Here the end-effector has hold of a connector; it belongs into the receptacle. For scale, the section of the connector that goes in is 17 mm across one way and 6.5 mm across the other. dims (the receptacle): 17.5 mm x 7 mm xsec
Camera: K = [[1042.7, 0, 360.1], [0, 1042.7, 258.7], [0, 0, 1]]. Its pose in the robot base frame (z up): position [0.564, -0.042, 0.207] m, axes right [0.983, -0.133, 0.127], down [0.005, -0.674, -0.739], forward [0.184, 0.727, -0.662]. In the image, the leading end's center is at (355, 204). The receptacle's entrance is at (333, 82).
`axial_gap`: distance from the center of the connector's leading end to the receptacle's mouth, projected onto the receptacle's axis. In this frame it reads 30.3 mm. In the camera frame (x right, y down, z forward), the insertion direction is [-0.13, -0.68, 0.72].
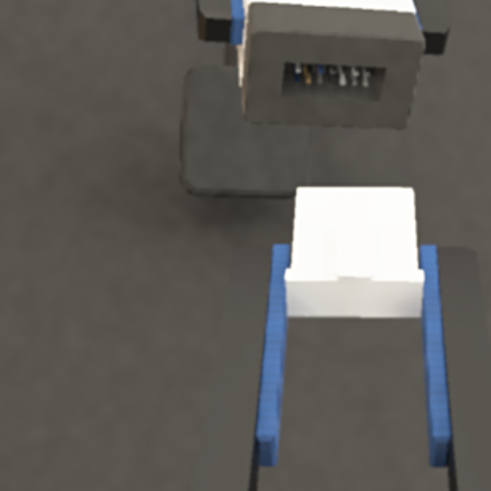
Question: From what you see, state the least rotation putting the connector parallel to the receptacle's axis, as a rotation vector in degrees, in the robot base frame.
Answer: [0, 0, 8]

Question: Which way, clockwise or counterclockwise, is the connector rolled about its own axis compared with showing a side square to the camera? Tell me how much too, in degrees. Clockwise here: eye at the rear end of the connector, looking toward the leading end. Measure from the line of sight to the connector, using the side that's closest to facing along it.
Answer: 0°

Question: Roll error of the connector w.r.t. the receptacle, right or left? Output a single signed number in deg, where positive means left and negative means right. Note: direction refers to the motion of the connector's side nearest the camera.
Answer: 8

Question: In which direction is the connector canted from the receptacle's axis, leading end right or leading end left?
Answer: Right

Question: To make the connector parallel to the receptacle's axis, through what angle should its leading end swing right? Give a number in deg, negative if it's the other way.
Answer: -7

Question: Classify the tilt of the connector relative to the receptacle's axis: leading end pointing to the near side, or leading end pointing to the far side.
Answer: Far side

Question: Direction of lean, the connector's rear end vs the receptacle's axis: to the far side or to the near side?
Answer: Near side

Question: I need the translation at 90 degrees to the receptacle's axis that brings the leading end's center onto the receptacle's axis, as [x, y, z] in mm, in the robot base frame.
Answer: [0.0, 0.0, 1.7]

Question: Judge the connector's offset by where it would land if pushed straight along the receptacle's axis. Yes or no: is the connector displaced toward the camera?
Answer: No

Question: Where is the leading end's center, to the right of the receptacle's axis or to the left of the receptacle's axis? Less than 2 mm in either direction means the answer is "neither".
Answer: neither
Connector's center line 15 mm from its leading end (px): (354, 271)
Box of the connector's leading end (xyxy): [298, 186, 412, 220]
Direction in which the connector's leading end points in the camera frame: [0.00, -0.67, 0.74]
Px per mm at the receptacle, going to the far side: 4.9
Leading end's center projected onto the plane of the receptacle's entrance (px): (332, 90)
